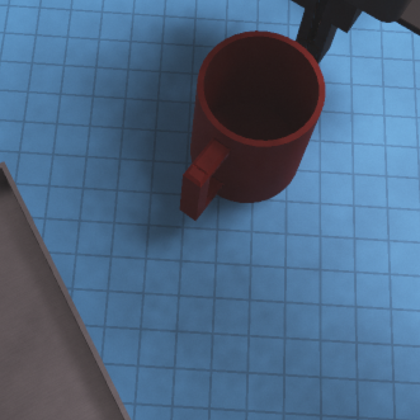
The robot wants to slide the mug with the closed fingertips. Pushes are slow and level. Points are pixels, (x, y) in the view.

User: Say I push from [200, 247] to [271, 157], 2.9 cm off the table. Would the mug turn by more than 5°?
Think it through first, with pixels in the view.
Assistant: In the view, it goes mostly up.
The center of mass is at [245, 133]. Projected to the push's height, it's at [243, 140].
The push's line passes right of the center of mass.
Pushing up, right of the center of mass, turns it counterclockwise.
Answer: Yes.
